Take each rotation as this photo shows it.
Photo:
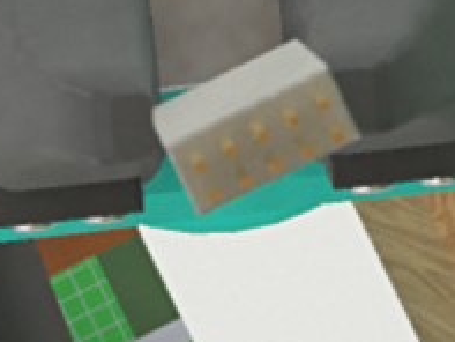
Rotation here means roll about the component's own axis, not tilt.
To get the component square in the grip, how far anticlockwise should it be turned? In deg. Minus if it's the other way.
-19
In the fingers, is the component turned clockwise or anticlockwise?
Anticlockwise
